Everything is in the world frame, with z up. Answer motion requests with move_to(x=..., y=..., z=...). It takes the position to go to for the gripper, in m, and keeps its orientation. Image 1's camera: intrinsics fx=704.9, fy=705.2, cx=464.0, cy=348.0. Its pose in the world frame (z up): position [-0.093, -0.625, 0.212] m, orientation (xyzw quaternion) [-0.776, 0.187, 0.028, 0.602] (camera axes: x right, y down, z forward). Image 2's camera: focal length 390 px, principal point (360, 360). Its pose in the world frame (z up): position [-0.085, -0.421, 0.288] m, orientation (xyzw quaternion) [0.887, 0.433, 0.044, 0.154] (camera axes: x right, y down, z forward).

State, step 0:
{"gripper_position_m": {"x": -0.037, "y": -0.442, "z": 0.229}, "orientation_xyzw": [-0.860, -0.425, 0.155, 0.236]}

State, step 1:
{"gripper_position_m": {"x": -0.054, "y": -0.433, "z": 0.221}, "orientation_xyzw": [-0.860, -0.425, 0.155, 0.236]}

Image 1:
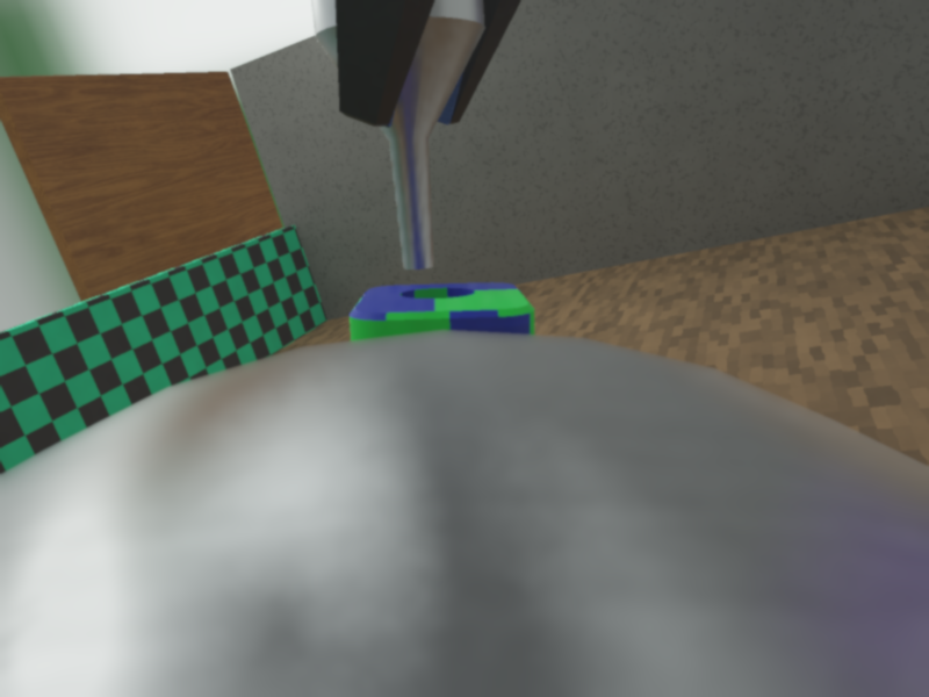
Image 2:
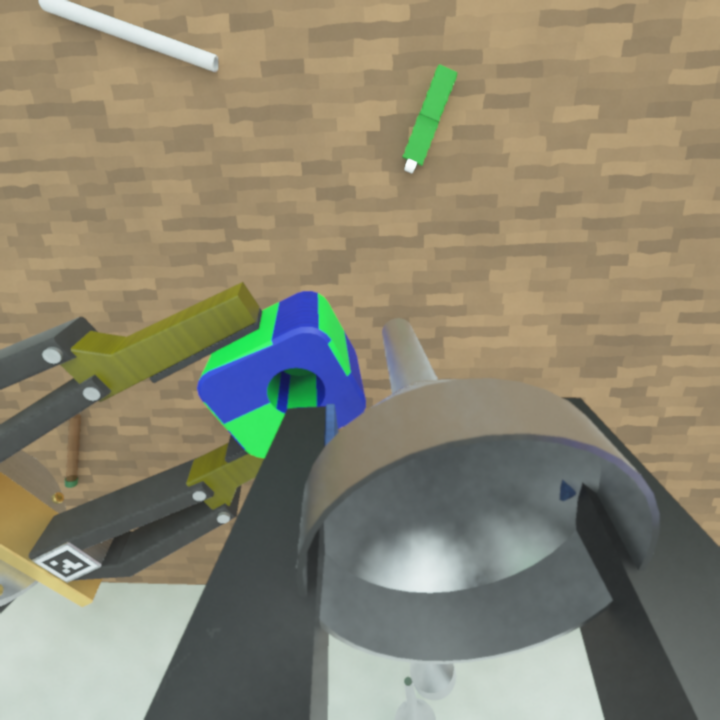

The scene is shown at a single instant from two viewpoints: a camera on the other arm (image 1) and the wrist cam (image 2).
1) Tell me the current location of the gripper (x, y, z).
{"x": -0.054, "y": -0.433, "z": 0.221}
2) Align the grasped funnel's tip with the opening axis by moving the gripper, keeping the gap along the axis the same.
move_to(x=-0.056, y=-0.468, z=0.222)
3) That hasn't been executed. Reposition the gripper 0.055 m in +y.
move_to(x=-0.054, y=-0.378, z=0.221)
